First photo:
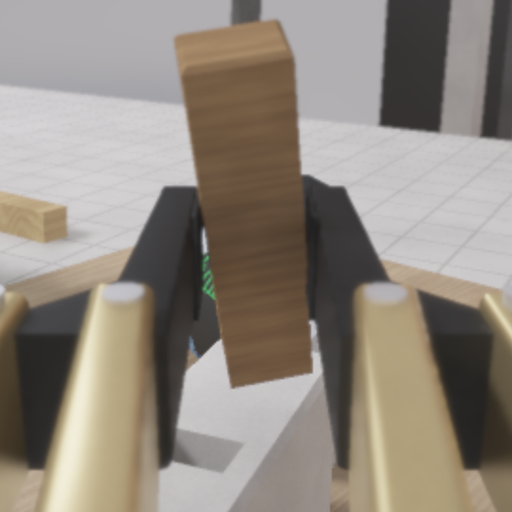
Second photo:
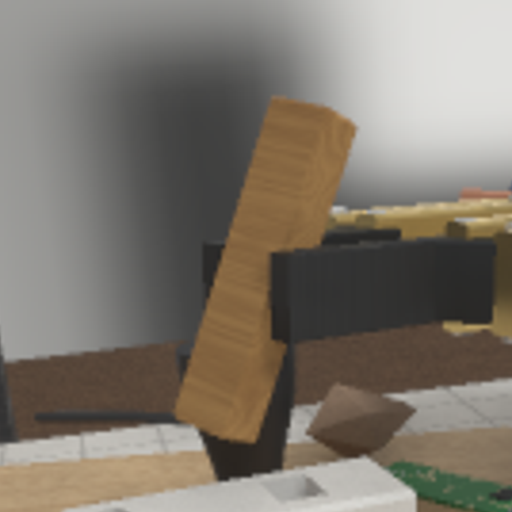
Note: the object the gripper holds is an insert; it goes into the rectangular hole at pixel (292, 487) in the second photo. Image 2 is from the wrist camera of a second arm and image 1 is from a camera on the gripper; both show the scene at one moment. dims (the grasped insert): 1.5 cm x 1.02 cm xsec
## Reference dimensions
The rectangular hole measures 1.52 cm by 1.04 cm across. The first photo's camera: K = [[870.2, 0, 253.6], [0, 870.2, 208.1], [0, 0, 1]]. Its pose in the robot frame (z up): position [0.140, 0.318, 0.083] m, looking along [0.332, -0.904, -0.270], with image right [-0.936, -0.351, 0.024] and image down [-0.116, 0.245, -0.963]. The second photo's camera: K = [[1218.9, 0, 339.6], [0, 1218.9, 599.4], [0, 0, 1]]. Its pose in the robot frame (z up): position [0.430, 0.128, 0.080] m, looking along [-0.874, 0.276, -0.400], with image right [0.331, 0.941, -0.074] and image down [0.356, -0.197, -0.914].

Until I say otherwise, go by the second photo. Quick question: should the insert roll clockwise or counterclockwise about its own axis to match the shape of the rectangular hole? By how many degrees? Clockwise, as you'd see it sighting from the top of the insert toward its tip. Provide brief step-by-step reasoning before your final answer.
Across its tip, its midline runs from [192, 422] to [235, 441]
Matched to the rectangular hole, that would run from [205, 426] to [221, 437]
So it's rolled about 30° counterclockwise
Answer: Clockwise, 30 deg

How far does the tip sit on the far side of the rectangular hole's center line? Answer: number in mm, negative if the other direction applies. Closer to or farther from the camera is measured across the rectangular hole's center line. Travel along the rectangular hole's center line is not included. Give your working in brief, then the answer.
The second photo: tip at [213, 431], rectangular hole at [292, 487]
The first photo: tip at [267, 362], rectangular hole at [194, 448]
Let g be the gap along the axis, d the offset away from the second photo's camera, and s the offset to the right in the second photo
s ≈ -15.2 mm
In the second photo it looks 13.1 mm out along the axis: 0.95 g + 0.31 d + 0.01 s = 13.1
In the first photo it looks 13.2 mm across the axis (right is positive): 0.79 d - 0.62 s = 13.2
Solving: g = 12.4 mm, d = 4.8 mm
Answer: +4.8

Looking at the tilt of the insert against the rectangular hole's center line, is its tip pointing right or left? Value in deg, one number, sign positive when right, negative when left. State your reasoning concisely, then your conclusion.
Tip at [213, 431]
50 mm back along its center line: [288, 193]
If it were straight, that would be at [183, 178]
The difference has a component of 104.1 px right
At about 5.12 px/mm, that's 104.1 / 5.12 = 20.3 mm
Its top leans asin(20.3 / 50) = 24° that way, so its tip points left
Answer: -24

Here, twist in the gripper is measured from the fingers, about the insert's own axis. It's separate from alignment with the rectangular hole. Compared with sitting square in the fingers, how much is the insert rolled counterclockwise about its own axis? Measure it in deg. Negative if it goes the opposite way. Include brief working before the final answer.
Across its tip, its midline runs from [192, 422] to [235, 441]
Square in the fingers, that would run from [196, 423] to [231, 440]
So it's rolled about 10° counterclockwise
Answer: +10

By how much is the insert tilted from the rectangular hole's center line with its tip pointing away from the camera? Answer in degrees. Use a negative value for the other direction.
-10

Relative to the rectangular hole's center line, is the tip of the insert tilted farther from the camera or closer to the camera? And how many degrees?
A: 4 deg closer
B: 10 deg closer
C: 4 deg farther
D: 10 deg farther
B

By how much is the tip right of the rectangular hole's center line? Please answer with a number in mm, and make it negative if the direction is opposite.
-15.2
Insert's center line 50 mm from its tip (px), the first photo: [242, 142]
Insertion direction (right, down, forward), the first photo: [-0.02, 0.96, 0.27]
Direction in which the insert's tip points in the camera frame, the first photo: [0.08, 0.75, 0.65]
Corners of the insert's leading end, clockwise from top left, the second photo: [177, 419], [205, 425], [248, 444], [221, 438]
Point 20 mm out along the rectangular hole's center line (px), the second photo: [284, 394]
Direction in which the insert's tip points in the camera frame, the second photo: [-0.32, 0.93, 0.20]
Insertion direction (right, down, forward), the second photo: [0.07, 0.91, 0.40]
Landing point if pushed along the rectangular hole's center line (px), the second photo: [220, 488]
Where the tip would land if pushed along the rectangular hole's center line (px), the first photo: [265, 422]

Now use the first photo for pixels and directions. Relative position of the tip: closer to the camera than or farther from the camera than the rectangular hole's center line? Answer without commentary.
Farther

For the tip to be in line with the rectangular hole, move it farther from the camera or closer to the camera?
Closer

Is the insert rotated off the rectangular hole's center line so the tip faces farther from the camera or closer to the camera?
Farther

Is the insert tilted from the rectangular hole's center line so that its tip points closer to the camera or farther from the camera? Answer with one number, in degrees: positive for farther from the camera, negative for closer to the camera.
+25
